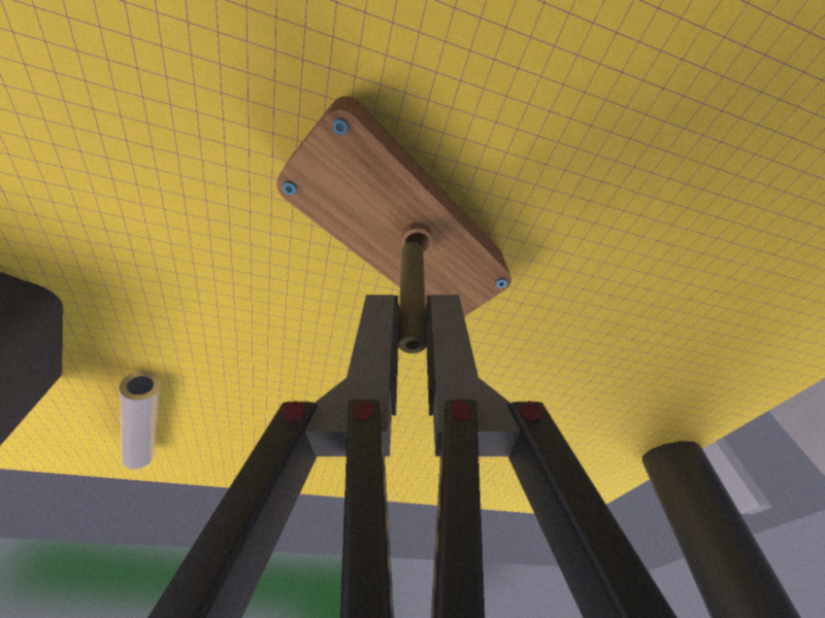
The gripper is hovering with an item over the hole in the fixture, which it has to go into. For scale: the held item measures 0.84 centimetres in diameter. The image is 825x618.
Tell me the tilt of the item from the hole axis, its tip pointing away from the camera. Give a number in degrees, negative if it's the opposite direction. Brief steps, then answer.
Tip at (412, 251)
30 mm back along its center line: (412, 306)
If it were straight, that would be at (414, 303)
The difference has a component of 2.8 px away from the camera
At about 2.34 px/mm, that's 2.8 / 2.34 = 1.2 mm
Its rear end leans asin(1.2 / 30) = 2° that way, so its tip points towards the camera
Answer: -2
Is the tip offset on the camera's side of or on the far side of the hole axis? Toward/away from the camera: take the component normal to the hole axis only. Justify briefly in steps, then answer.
Tip at (412, 251), hole at (417, 243)
Gap along the axis ≈ 9.7 mm
Pushed straight in, it lands at (411, 237)
Its miss has a component of 5.8 px towards the camera
Scale that way ≈ 2.15 px/mm
Offset = 5.8 / 2.15 = 2.7 mm
Answer: Camera's side
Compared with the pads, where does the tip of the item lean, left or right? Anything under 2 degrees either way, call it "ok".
ok
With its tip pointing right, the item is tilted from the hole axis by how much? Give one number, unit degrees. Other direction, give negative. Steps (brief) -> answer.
Tip at (412, 251)
30 mm back along its center line: (412, 306)
If it were straight, that would be at (414, 303)
The difference has a component of 2.1 px left
At about 3.13 px/mm, that's 2.1 / 3.13 = 0.7 mm
Its rear end leans asin(0.7 / 30) = 1° that way, so its tip points right
Answer: 1
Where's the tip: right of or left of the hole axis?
Left
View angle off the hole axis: 32 degrees
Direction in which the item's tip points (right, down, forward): [0.00, -0.70, 0.71]
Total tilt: 3 degrees
